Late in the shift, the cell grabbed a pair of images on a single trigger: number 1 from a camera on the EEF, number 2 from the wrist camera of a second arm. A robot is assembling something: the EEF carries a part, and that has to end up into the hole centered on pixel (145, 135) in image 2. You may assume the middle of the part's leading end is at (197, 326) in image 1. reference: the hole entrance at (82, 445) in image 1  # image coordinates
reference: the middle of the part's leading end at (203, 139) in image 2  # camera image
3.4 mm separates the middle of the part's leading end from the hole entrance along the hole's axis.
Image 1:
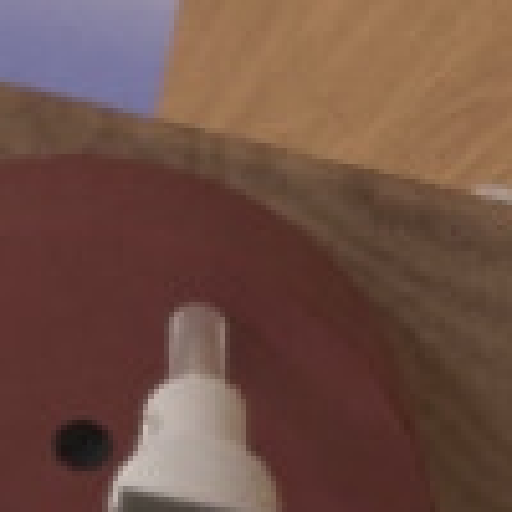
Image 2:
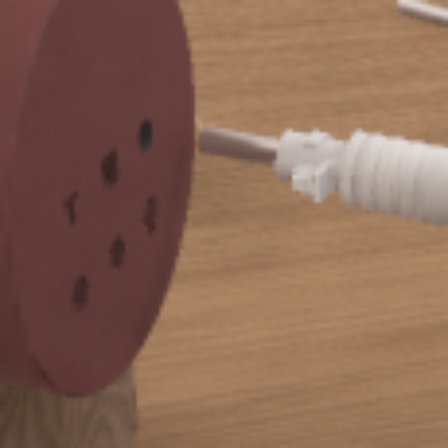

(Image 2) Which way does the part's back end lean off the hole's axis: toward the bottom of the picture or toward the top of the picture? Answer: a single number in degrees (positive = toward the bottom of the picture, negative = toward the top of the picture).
2

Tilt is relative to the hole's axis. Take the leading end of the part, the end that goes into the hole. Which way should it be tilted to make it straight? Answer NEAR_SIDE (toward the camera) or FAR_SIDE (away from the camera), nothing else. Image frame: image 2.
NEAR_SIDE

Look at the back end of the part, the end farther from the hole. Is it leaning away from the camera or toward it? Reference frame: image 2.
Toward it

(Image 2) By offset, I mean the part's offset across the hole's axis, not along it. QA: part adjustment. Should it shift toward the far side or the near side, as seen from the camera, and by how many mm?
Near side, 17 mm

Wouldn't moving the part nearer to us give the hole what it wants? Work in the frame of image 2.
Yes

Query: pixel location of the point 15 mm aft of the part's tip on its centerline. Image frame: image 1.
(195, 421)

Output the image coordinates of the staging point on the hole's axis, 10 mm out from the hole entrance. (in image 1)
(77, 504)

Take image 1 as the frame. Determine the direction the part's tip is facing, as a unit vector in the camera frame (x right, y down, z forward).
[0.01, -0.39, 0.92]

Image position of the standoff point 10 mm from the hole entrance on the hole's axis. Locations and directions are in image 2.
(206, 145)

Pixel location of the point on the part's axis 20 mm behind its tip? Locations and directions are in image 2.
(315, 161)

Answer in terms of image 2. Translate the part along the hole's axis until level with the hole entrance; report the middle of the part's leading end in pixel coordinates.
(184, 136)

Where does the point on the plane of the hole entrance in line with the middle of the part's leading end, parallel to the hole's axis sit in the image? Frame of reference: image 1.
(197, 308)
